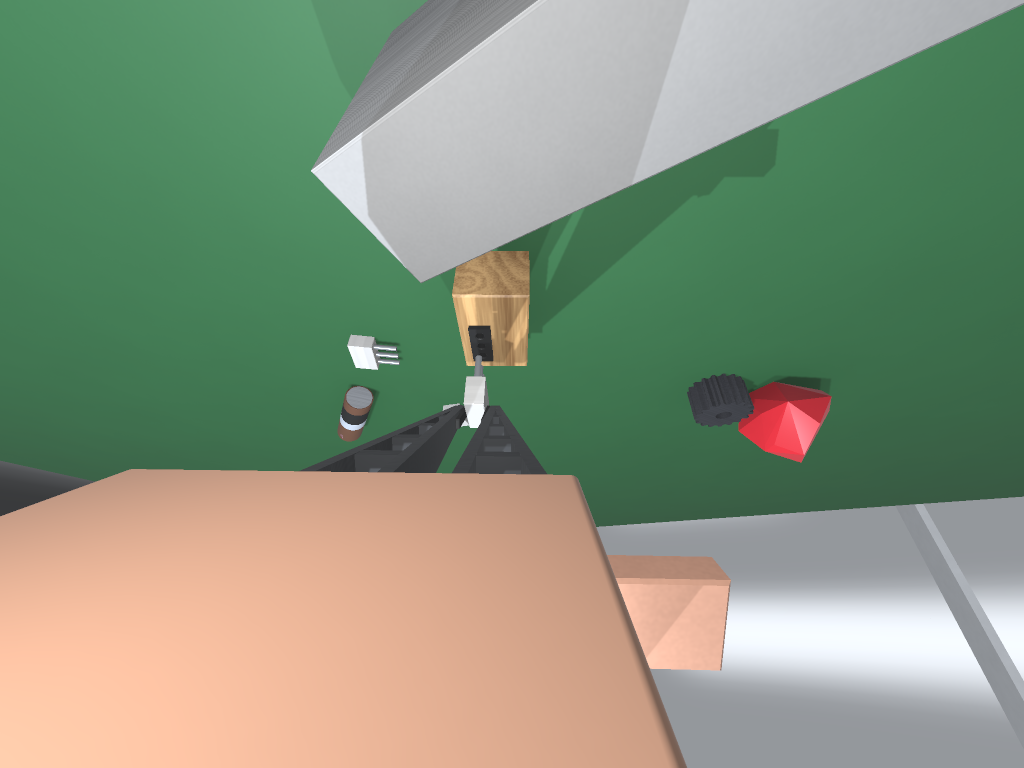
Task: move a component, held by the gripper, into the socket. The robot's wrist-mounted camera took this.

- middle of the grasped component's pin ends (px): (480, 366)
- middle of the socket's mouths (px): (481, 346)
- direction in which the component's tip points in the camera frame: [0.02, -0.85, 0.53]
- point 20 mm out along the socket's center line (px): (478, 378)
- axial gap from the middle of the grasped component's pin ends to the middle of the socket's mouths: 9.2 mm
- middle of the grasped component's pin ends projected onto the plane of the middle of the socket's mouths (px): (481, 352)
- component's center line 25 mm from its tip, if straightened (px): (476, 409)

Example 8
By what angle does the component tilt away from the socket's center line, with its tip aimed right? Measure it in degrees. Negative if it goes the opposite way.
0

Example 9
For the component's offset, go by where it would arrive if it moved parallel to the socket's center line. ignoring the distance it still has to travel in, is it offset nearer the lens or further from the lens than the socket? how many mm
further from the lens, 4.8 mm
